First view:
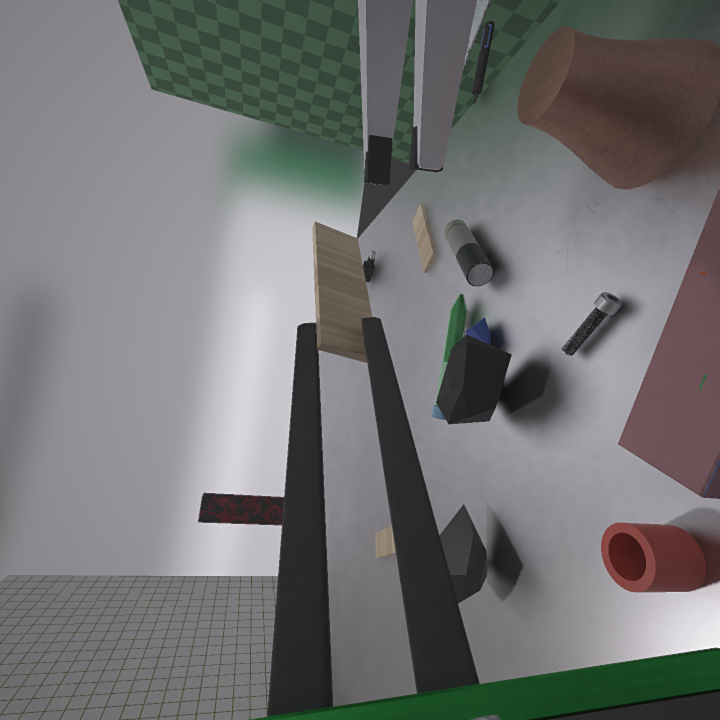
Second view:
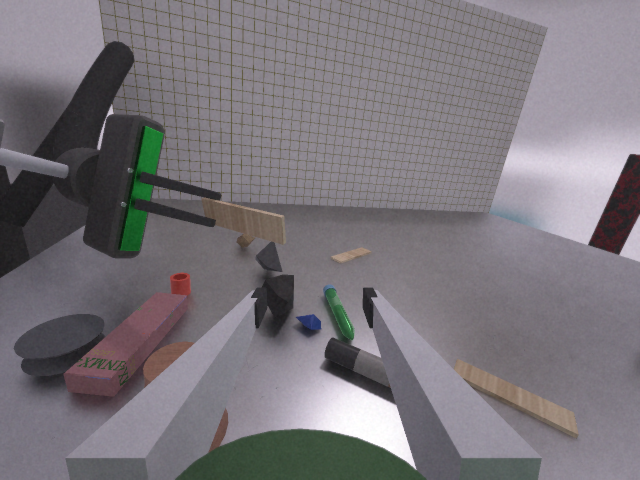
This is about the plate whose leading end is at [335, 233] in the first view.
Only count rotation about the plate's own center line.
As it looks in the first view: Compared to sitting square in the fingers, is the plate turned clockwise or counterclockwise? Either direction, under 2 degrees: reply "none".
Clockwise

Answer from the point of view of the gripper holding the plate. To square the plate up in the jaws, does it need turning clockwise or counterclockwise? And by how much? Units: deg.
28 degrees counterclockwise

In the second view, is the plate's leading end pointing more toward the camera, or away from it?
Toward

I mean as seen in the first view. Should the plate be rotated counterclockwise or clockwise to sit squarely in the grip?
Counterclockwise
